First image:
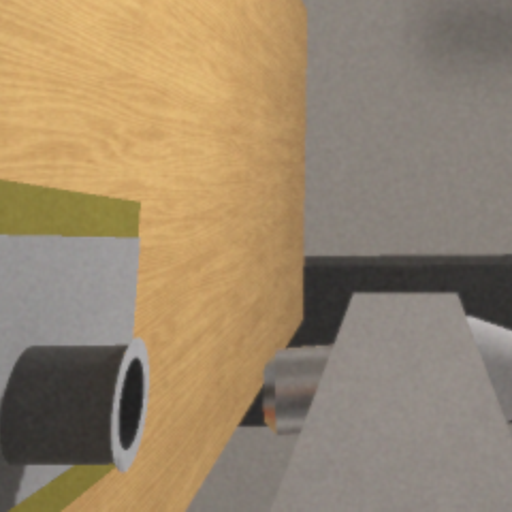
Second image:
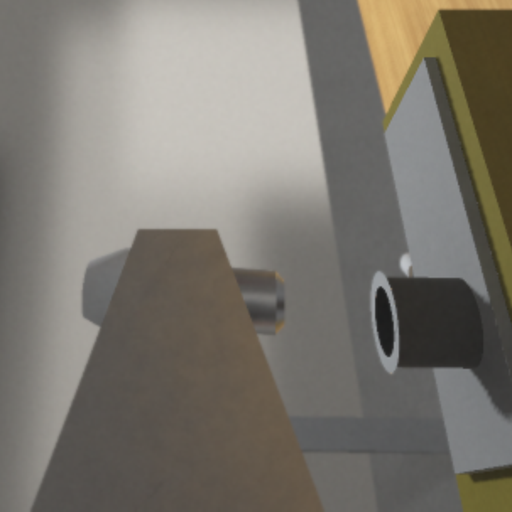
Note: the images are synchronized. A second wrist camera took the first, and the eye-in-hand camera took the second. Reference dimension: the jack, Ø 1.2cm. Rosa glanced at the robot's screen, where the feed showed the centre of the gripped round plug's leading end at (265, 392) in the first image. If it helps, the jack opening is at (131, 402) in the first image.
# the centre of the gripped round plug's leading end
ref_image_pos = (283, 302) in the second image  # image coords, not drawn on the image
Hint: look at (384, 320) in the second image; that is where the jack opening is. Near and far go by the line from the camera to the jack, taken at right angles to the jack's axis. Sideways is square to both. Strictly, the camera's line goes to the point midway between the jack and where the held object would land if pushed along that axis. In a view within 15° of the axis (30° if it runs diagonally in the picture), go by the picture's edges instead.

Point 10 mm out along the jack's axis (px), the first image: (202, 402)
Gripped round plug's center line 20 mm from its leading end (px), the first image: (402, 381)
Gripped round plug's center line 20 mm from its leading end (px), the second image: (179, 295)
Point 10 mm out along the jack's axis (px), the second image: (330, 320)
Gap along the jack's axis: 1.85 cm
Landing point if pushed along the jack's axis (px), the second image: (380, 304)
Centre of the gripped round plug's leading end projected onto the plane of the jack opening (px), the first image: (138, 394)
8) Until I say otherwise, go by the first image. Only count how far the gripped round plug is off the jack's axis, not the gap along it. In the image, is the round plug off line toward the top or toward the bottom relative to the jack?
Toward the top
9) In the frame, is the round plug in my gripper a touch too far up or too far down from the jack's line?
up
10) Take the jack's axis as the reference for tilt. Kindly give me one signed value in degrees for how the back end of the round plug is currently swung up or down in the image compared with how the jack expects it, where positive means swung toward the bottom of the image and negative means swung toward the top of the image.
-4°
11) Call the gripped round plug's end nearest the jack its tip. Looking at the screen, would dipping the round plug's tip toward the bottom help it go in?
No
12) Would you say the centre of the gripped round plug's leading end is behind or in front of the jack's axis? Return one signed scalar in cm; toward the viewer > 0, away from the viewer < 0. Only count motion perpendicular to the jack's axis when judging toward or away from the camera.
-0.30
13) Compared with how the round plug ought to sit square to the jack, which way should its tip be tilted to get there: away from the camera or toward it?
Away from the camera
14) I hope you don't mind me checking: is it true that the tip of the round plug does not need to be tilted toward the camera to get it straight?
Yes
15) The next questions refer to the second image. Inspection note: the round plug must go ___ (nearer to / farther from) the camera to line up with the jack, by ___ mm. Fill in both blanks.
Nearer to, 1.4 mm
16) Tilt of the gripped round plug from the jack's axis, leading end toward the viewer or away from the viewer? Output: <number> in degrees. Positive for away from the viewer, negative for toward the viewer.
-4
